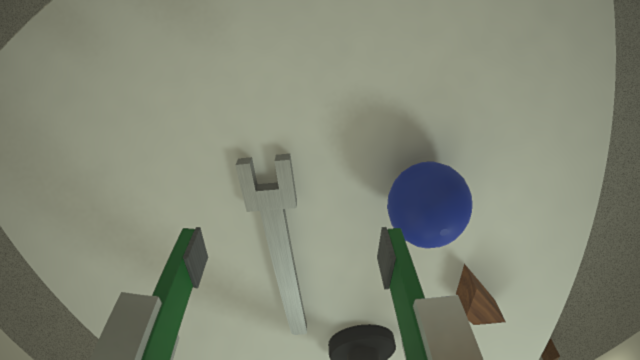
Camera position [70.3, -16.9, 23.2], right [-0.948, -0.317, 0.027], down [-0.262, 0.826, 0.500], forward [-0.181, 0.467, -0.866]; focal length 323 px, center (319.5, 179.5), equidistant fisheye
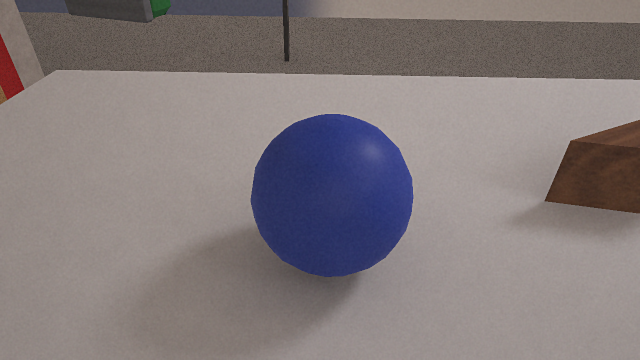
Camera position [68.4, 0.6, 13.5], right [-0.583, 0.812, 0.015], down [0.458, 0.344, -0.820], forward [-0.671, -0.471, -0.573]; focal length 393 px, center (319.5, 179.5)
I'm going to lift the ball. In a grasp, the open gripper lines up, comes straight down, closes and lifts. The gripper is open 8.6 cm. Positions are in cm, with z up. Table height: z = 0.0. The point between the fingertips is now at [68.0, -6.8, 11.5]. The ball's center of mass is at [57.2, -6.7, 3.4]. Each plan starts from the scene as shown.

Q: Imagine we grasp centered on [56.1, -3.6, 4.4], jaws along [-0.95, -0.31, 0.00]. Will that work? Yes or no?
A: No

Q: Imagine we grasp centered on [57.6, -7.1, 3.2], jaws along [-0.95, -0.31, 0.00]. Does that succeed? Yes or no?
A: Yes

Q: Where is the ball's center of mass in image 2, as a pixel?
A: [331, 194]

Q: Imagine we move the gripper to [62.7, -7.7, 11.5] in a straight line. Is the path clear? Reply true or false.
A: true

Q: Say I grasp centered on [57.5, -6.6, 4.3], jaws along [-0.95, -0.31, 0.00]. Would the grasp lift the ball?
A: Yes.

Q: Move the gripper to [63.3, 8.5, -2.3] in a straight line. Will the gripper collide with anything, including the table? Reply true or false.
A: true

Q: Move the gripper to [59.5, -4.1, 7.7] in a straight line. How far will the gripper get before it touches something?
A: All the way

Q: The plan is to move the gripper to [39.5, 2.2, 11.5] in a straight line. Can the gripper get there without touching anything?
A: Yes
